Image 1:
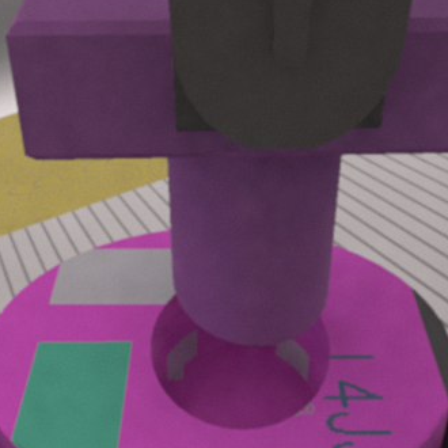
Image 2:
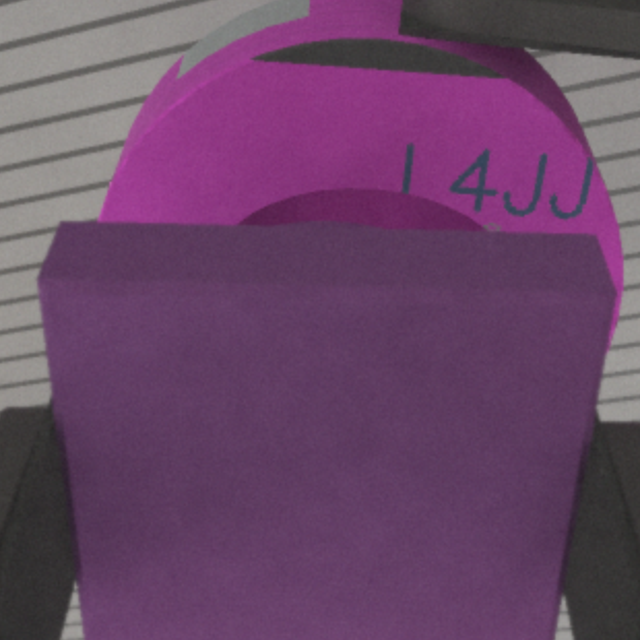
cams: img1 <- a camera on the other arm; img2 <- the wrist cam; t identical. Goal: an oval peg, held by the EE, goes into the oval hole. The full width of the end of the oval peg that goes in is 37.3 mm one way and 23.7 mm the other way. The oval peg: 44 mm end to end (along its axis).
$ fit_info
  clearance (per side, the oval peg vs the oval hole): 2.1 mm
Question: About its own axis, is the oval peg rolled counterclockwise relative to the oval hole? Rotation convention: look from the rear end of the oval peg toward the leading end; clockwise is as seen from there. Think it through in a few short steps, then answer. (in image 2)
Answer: Across its leading end, its midline runs from [185, 301] to [468, 308]
Matched to the oval hole, that would run from [184, 295] to [467, 314]
So it's rolled about 3° counterclockwise
Answer: Yes
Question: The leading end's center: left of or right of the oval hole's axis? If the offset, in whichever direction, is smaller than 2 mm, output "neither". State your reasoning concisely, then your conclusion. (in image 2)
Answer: Leading end at [326, 304], oval hole at [363, 283]
Gap along the axis ≈ 9.0 mm
Pushed straight in, it lands at [327, 271]
Its miss has a component of 35.9 px left
Scale that way ≈ 7.36 px/mm
Offset = 35.9 / 7.36 = 4.9 mm
Answer: Left
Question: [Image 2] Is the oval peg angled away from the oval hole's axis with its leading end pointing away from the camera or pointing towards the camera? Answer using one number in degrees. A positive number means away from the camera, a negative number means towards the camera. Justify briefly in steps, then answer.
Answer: If it were straight, the oval peg would be seen about 30° from end-on
It's seen about 30° from end-on
Its rear end leans 30 - 30 = 0°
Answer: 0
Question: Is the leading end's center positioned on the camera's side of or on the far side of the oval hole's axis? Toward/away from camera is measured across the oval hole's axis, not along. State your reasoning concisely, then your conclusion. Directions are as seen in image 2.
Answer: Image 2: leading end at [326, 304], oval hole at [363, 283]
Image 1: leading end at [249, 274], oval hole at [240, 340]
Let g be the gap along the axis, d the offset away from image 2's camera, and s the offset to the right in image 2
s ≈ -4.9 mm
In image 2 it looks 2.6 mm out along the axis: 0.48 g + 0.88 d + 0.03 s = 2.6
In image 1 it looks 10.2 mm out along the axis: 0.81 g - 0.06 d - 0.58 s = 10.2
Solving: g = 9.0 mm, d = -1.8 mm
Answer: Camera's side
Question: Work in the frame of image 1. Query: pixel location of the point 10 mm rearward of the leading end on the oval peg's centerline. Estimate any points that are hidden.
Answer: [251, 214]
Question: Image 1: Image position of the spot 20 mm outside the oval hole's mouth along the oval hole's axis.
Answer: [242, 224]
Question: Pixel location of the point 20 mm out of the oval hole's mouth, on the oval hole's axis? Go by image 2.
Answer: [365, 362]
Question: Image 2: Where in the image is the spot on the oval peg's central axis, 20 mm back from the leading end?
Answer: [324, 389]
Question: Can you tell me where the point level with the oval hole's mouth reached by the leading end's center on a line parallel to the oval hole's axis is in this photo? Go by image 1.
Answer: [248, 322]
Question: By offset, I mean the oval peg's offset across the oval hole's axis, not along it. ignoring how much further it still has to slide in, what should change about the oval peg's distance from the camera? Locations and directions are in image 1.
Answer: make it closer
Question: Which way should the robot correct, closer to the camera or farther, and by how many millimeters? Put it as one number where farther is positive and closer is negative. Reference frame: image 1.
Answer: -5.1 mm
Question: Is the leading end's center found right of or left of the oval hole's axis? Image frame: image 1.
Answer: Right
